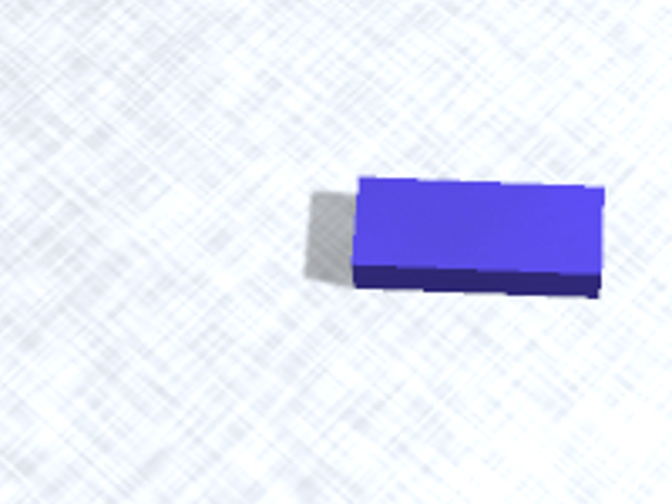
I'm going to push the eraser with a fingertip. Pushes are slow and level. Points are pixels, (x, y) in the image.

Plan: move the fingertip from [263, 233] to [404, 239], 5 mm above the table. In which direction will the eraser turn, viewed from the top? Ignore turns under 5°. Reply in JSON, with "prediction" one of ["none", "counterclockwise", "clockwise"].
{"prediction": "none"}
